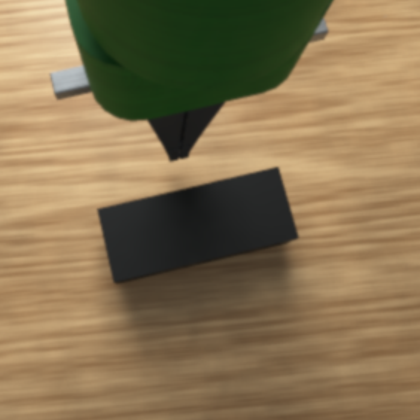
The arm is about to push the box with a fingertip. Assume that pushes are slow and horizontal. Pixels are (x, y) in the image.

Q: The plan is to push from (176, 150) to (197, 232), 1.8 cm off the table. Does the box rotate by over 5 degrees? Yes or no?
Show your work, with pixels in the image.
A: In the image, it goes mostly down.
The center of mass is at (195, 227).
The push's line passes through the center of mass.
Pushing down, through the center of mass, slides it with almost no turn.
Answer: No
